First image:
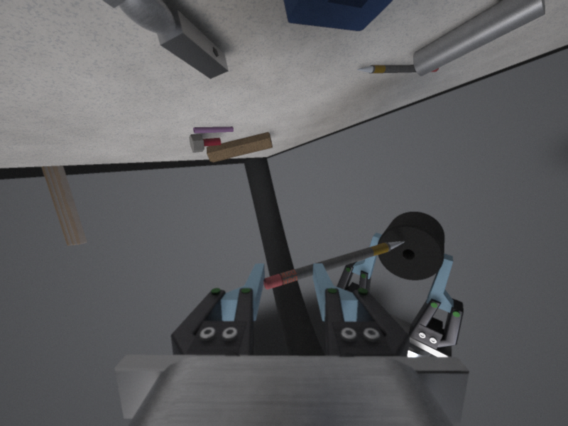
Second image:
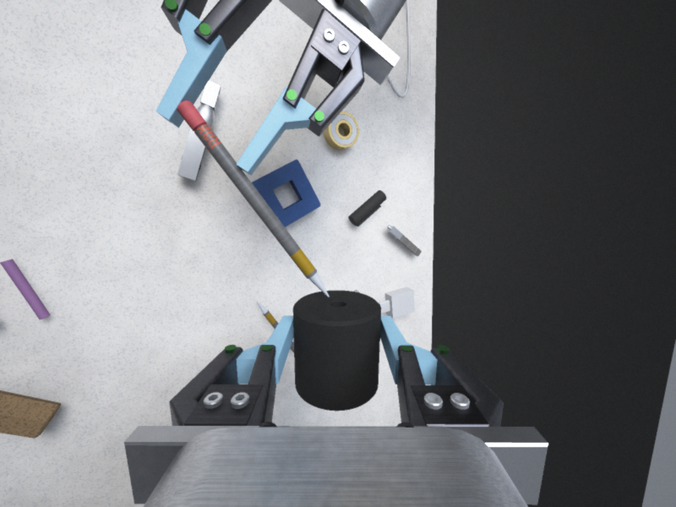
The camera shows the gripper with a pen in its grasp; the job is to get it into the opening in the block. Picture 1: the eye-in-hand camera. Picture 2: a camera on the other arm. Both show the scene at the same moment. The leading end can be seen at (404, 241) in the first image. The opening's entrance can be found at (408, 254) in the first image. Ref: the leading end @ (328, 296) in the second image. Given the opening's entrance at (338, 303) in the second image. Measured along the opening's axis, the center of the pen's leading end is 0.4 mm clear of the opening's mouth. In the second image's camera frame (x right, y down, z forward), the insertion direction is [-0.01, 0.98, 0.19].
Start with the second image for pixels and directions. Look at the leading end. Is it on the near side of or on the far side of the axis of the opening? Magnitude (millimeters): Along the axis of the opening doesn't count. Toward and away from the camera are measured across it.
Far side, 9.7 mm
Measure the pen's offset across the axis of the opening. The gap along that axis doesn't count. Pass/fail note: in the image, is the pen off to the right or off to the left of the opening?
Off to the left
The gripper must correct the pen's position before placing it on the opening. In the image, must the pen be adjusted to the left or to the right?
To the right
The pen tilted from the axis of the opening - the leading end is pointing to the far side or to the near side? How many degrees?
Far side, 10°
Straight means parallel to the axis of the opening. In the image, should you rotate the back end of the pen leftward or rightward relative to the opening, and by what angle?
Rightward, 33°
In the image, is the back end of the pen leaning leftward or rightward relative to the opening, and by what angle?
Leftward, 33°
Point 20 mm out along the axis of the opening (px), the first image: (404, 264)
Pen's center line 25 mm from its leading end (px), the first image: (379, 249)
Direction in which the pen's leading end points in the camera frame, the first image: [0.93, -0.19, 0.32]
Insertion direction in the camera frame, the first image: [0.57, -0.23, 0.79]
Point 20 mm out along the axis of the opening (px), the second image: (338, 268)
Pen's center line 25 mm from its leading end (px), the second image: (303, 263)
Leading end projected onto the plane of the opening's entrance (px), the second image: (328, 297)
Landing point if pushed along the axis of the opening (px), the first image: (404, 241)
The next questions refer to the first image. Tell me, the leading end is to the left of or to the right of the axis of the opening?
Left
